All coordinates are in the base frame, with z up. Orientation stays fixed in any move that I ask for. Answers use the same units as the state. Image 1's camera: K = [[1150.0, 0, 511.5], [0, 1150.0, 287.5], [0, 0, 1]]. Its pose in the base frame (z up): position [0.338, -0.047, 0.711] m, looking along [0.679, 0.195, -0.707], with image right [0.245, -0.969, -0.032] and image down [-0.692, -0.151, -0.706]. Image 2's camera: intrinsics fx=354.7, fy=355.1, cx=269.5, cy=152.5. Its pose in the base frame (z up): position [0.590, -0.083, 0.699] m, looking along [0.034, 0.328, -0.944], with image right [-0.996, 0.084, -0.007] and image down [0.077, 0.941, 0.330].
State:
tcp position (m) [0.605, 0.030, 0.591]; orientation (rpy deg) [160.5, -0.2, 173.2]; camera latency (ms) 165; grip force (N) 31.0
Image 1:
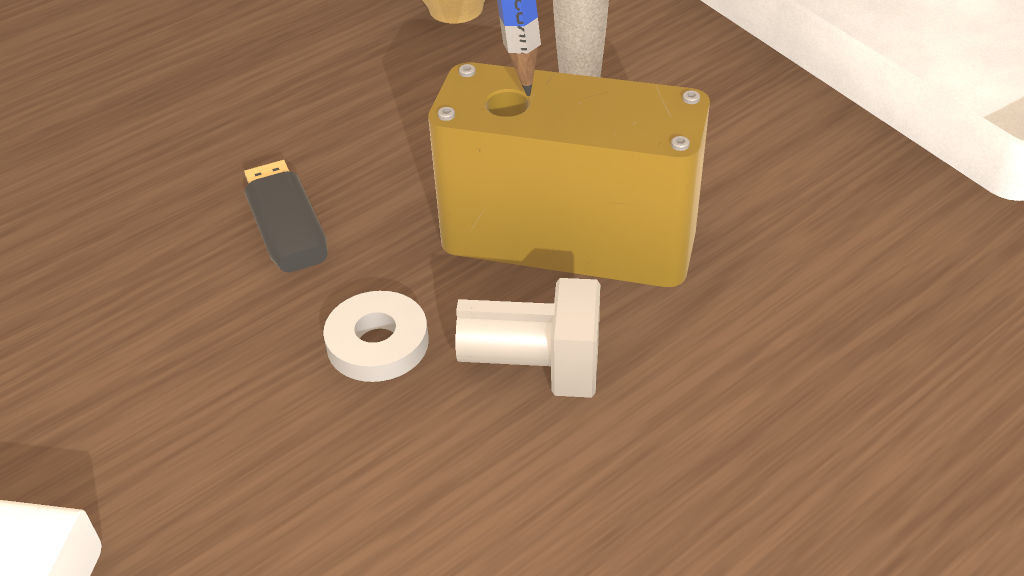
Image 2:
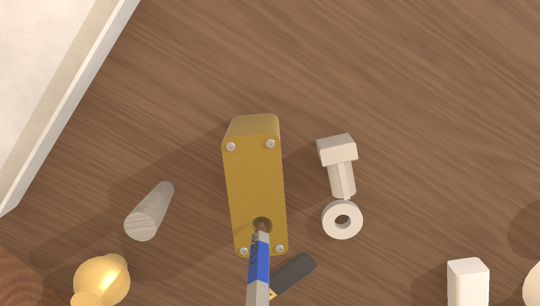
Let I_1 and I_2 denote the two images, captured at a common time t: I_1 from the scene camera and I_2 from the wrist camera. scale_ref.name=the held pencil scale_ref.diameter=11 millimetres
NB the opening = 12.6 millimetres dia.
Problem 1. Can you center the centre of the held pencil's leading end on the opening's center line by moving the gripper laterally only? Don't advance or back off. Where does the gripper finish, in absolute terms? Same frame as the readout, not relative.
[0.606, 0.037, 0.591]
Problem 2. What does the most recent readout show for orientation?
[160.5, -0.2, 173.2]
